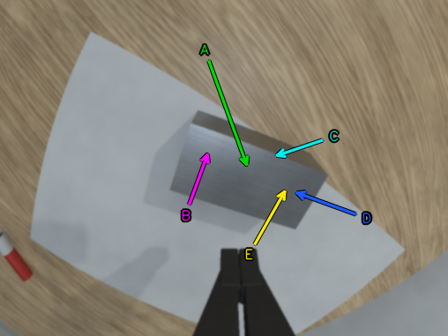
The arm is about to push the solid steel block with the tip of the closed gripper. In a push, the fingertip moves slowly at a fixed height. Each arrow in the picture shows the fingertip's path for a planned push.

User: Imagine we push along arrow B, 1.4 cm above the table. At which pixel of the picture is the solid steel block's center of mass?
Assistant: (247, 169)

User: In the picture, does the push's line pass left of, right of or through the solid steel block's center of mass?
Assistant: Left of it

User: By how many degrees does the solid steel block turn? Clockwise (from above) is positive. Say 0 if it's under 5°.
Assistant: 29
